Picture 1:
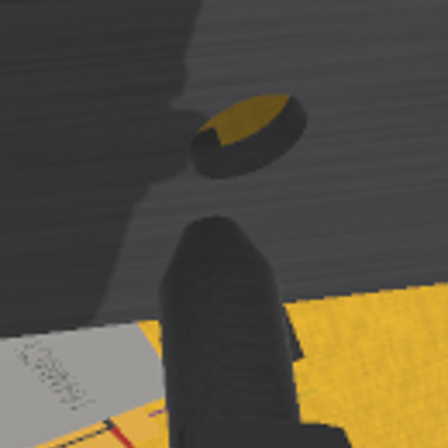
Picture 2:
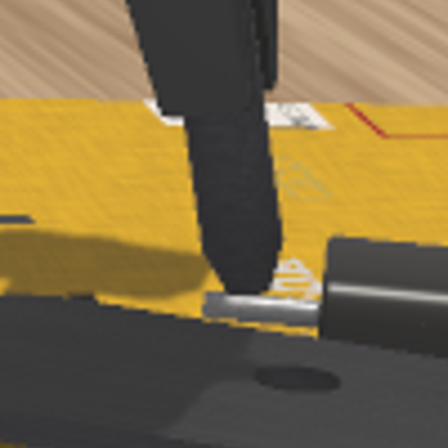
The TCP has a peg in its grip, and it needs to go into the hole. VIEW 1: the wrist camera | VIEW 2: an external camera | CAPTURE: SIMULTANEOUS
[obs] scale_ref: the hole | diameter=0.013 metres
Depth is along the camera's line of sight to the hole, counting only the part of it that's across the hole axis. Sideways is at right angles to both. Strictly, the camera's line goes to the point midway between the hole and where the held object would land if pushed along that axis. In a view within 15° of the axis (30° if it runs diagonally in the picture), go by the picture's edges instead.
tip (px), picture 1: x=210, y=235
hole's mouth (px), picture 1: x=247, y=138
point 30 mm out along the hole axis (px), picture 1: x=354, y=373
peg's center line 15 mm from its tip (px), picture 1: x=225, y=356
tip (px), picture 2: x=249, y=293
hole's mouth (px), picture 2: x=296, y=378
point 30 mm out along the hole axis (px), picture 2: x=316, y=173
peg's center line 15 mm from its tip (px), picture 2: x=234, y=188
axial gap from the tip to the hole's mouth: 12 mm
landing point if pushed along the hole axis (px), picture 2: x=242, y=371
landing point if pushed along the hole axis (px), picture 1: x=176, y=151
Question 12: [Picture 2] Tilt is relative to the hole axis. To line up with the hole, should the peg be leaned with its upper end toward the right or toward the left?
Its upper end should be leaned toward the right.
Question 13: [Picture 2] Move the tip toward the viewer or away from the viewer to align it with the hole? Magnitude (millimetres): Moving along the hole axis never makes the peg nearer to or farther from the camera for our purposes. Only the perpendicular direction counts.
1 mm toward
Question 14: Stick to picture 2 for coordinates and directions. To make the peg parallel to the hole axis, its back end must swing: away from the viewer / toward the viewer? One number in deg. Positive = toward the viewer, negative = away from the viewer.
5
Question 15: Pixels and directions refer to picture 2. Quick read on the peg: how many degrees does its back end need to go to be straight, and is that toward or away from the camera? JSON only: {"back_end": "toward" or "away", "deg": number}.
{"back_end": "toward", "deg": 5}
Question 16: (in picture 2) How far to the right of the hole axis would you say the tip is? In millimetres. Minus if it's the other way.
-8
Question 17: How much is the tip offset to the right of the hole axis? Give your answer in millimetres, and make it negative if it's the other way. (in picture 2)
-8
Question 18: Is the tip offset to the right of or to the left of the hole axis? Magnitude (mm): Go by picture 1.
7 mm left
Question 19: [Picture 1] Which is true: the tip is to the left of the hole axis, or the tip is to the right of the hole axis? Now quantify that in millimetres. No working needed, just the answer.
7 mm left
